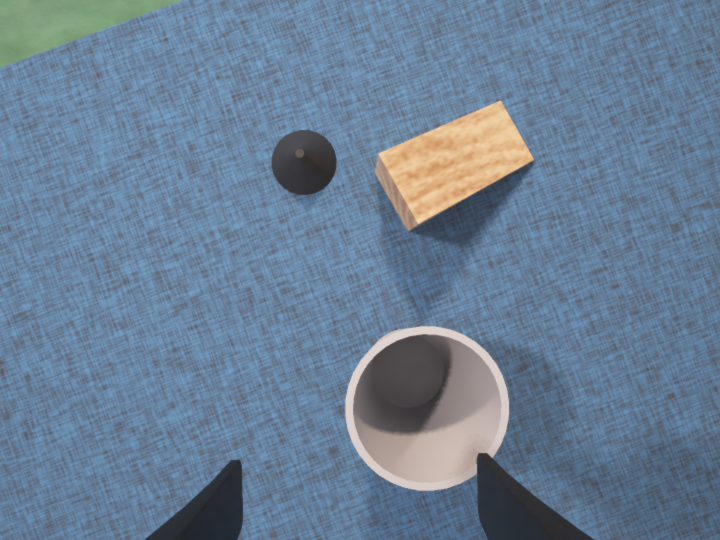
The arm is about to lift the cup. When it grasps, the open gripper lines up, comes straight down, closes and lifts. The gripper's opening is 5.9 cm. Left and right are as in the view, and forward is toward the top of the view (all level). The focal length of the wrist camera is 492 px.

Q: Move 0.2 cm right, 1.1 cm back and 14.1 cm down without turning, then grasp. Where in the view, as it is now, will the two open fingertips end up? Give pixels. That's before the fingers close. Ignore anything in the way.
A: (305, 395) and (415, 392)

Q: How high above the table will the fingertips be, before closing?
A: 4.5 cm

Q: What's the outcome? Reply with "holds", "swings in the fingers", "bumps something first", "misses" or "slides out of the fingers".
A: holds
